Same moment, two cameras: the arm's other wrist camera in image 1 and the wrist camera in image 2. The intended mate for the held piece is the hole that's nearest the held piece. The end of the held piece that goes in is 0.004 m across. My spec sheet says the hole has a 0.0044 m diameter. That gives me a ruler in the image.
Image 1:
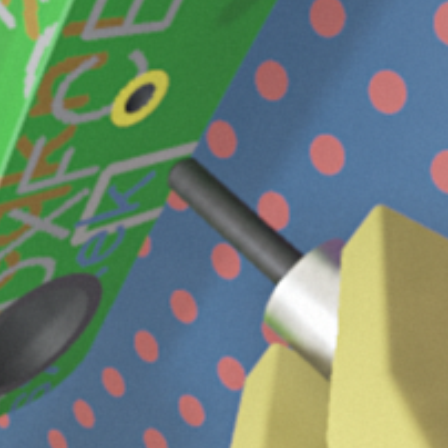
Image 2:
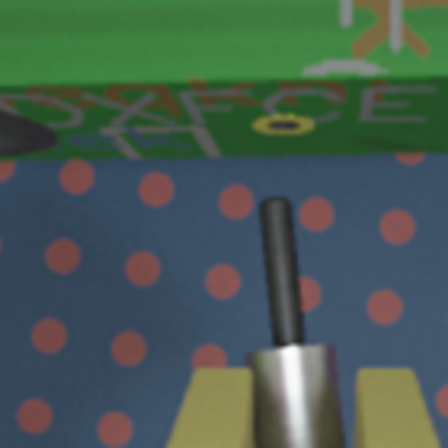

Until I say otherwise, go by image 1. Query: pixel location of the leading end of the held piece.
[178, 169]

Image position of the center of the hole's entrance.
[139, 98]

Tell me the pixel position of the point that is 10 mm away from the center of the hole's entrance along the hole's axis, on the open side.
[198, 160]

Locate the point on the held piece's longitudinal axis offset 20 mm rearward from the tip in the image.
[320, 296]

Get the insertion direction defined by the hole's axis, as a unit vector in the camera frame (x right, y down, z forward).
[-0.71, -0.67, 0.24]

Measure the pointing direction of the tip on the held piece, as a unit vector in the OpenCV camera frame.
[-0.75, -0.60, 0.29]

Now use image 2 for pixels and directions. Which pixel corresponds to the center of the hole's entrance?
[283, 125]

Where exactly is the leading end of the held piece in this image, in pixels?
[274, 199]

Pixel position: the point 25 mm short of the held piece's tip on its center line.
[296, 407]

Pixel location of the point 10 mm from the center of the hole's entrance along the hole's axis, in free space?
[284, 205]

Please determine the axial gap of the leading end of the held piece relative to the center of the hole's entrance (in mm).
9.6 mm

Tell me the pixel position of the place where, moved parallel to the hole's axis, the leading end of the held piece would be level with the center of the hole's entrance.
[273, 120]

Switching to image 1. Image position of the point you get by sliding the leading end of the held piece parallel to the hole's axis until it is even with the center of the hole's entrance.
[122, 108]

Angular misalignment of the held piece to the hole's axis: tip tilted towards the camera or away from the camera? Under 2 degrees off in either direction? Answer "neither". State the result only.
away

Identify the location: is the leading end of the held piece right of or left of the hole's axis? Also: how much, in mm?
left, 2.1 mm

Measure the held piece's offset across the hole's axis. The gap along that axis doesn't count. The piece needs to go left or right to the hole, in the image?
Right

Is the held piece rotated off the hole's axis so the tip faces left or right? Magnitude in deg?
left, 4 degrees

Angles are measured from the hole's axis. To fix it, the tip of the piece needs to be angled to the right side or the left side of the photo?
It needs to be angled to the right side.

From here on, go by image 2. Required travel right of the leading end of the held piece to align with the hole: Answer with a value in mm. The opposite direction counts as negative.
+1.2

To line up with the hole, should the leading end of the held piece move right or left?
right
